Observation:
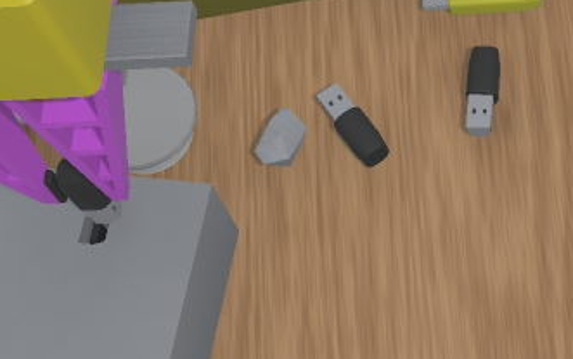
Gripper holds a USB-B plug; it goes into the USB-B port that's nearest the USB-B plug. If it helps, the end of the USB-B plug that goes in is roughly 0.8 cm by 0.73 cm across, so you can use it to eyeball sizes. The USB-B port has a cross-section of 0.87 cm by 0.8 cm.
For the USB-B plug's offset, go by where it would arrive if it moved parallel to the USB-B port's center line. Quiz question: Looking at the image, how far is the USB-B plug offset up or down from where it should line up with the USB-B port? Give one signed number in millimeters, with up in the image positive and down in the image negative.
+6 mm
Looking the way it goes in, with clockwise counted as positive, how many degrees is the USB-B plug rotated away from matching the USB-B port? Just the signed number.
-8
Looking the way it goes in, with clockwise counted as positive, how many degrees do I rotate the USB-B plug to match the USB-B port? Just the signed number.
+8
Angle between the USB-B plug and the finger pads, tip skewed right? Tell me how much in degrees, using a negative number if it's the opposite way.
3
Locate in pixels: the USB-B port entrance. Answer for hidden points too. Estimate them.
[94, 230]
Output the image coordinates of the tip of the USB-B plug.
[109, 211]
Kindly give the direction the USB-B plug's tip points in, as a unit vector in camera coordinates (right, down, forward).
[0.10, 0.47, 0.88]
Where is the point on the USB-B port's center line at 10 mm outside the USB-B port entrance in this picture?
[84, 218]
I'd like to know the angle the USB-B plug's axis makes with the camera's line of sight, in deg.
33
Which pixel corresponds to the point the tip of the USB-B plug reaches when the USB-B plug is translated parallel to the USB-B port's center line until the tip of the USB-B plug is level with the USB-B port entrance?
[111, 213]
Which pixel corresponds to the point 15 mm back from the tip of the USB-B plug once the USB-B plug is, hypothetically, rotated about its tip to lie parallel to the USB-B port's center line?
[95, 191]
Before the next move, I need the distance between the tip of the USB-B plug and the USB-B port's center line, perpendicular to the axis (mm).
7
